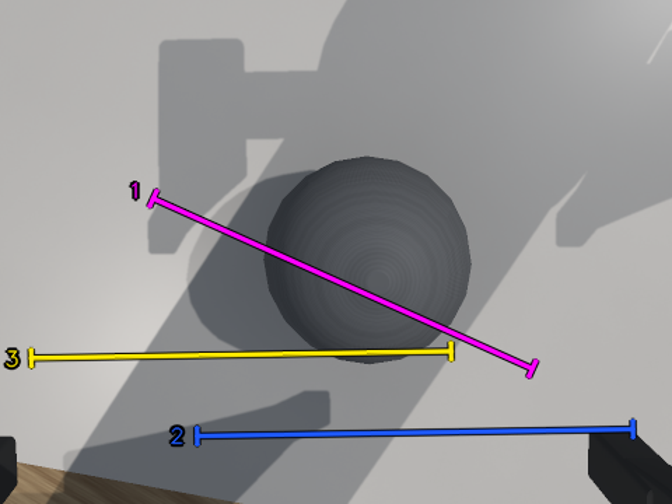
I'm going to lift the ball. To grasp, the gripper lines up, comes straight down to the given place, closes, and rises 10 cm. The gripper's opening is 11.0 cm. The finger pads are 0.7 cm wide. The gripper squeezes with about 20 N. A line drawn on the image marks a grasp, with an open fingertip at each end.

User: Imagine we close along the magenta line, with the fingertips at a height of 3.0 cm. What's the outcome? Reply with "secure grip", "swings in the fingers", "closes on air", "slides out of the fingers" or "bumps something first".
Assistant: secure grip
